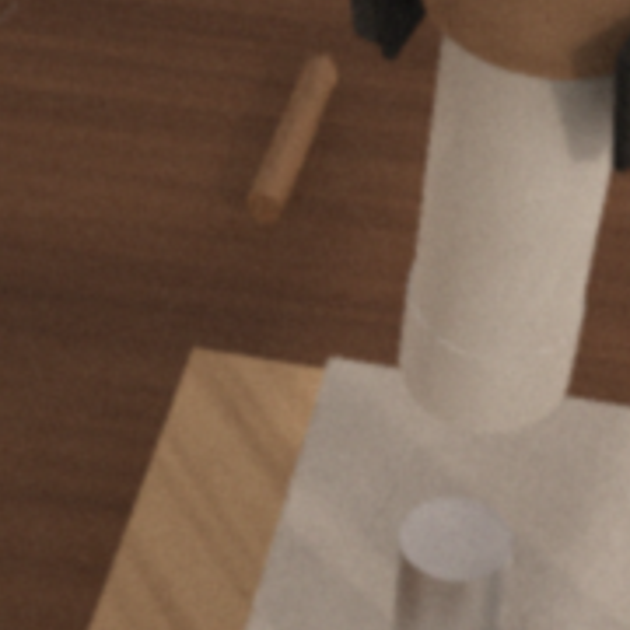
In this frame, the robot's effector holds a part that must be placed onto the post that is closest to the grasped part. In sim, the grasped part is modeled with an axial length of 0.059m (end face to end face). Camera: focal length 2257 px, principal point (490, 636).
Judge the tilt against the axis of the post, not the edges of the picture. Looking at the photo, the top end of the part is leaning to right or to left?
right

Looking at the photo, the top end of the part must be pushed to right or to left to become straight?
left

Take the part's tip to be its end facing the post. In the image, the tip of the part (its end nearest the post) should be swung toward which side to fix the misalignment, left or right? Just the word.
right

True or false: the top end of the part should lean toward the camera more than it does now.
False

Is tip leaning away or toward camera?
away

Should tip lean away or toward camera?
toward

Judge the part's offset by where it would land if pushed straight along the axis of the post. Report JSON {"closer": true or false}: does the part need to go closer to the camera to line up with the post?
{"closer": true}

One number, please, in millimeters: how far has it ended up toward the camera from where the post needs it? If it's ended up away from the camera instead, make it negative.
-2 mm

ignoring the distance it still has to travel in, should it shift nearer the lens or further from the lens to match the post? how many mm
nearer the lens, 2 mm

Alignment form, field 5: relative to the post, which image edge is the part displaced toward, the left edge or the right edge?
Right edge

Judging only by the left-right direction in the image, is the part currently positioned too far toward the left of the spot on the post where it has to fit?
No

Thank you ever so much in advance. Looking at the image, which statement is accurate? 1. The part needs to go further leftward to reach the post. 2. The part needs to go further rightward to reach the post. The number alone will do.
1
